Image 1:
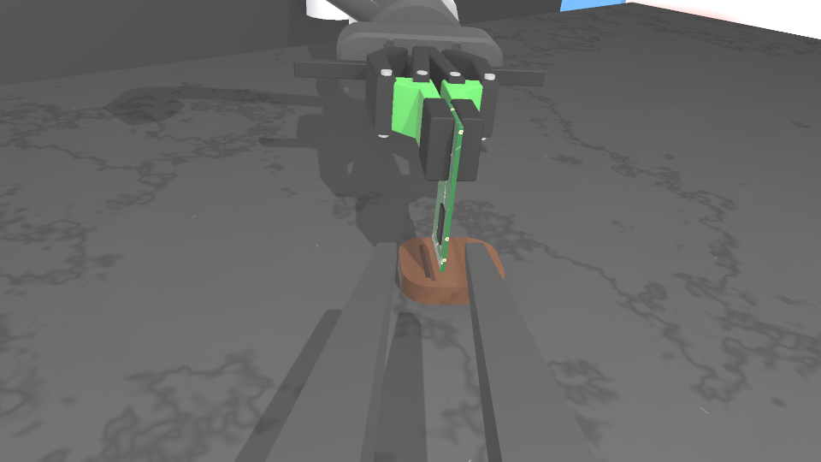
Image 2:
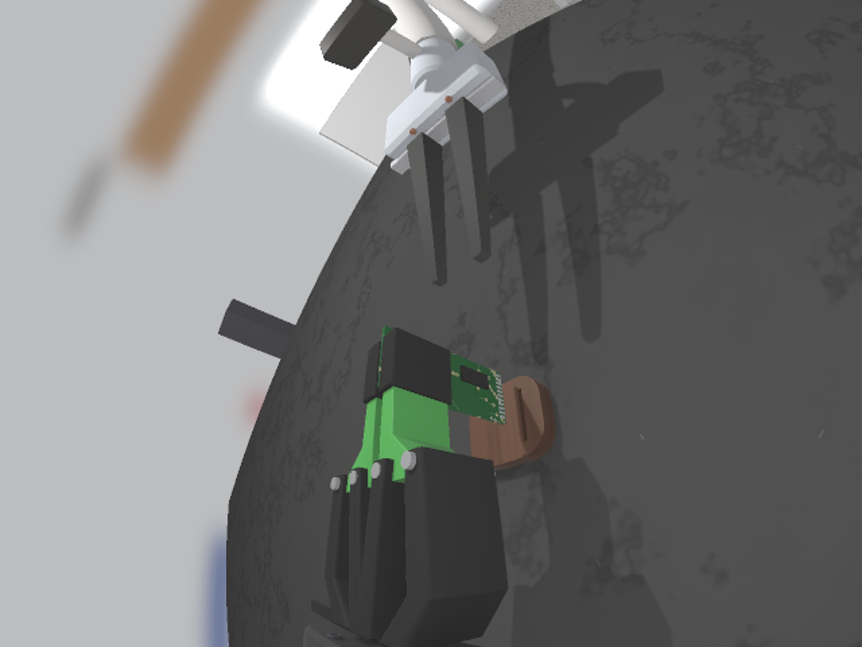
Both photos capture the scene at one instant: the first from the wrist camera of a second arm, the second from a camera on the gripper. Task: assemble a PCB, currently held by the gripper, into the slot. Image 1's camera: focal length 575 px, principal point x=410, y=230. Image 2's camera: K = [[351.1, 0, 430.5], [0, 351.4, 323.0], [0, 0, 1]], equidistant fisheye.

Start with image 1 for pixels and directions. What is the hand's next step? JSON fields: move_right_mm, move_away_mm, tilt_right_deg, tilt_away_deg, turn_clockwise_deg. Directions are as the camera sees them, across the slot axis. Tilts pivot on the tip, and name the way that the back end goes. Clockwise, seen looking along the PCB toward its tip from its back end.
{"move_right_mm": -5.4, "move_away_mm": 6.5, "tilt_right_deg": 0, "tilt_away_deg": -1, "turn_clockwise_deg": 0}

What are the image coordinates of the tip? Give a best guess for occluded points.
x=437, y=255

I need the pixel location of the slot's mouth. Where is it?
x=424, y=260

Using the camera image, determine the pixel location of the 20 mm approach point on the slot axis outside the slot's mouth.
x=428, y=220

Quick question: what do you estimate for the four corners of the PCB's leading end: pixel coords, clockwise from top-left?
x=431, y=239, x=435, y=239, x=444, y=272, x=440, y=272

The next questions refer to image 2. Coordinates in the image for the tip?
x=502, y=398

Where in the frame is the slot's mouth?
x=522, y=414

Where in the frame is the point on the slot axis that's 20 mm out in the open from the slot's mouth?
x=491, y=403

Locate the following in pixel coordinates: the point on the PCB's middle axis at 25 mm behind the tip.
x=459, y=383

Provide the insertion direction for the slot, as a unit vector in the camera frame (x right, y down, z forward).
[0.79, 0.37, 0.48]

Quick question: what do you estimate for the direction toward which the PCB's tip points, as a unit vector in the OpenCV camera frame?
[0.80, 0.36, 0.48]

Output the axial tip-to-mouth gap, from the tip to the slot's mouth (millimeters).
7.8 mm

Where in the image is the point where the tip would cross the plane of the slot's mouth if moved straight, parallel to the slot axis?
x=513, y=402

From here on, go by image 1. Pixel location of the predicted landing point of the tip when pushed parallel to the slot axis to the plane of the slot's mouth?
x=436, y=270

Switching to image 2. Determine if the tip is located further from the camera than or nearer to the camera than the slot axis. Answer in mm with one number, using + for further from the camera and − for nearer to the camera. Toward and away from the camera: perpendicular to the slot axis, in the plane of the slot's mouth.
7.6

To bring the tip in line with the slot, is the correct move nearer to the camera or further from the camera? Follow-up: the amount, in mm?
Nearer, 7.6 mm
